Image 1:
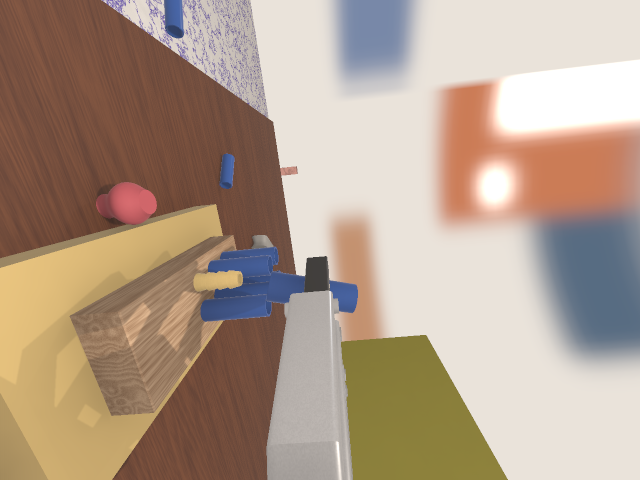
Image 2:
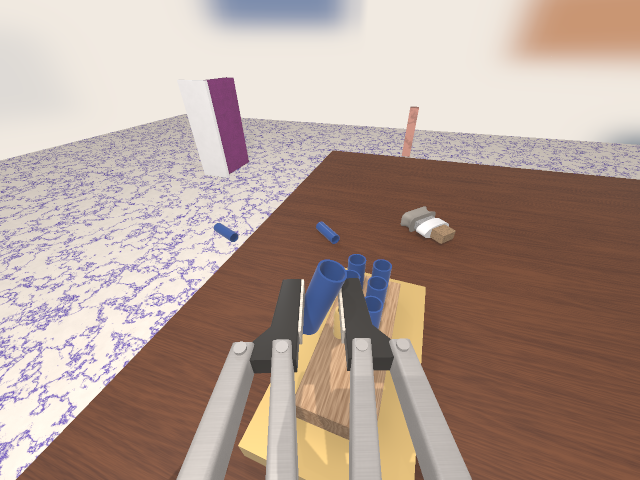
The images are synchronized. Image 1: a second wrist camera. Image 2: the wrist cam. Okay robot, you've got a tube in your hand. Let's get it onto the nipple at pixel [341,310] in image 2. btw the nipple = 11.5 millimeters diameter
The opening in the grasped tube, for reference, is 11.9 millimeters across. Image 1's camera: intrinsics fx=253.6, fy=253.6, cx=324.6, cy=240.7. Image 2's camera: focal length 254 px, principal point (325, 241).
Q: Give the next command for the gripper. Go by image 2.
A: Swing the tube's tail end 19° left, pivoting on its leading end. Shift the tube 21.2 mm right and 30.9 mm to the far side. Then push it straight on.
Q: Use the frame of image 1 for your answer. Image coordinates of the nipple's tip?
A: (240, 278)
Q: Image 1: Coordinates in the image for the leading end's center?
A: (269, 285)
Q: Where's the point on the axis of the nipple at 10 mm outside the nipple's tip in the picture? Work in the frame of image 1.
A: (256, 277)
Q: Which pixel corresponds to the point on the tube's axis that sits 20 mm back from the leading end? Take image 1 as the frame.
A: (311, 292)
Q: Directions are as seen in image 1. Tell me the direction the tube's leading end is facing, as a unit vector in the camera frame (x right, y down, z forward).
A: [-0.97, -0.17, -0.14]
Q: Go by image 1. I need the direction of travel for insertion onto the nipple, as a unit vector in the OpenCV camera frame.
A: [-0.99, 0.10, 0.04]
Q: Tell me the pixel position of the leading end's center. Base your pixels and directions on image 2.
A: (306, 323)
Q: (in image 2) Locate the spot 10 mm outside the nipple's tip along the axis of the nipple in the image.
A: (342, 300)
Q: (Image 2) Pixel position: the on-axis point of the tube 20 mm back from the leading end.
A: (318, 300)
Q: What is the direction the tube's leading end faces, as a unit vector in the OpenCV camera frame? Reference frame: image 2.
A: [-0.32, 0.76, 0.57]
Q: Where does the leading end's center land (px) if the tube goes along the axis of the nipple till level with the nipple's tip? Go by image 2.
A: (309, 351)
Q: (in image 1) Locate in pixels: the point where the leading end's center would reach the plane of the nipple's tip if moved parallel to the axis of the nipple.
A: (210, 291)
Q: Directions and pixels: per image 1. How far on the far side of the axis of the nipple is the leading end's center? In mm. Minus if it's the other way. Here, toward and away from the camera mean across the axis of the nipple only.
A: -37.1
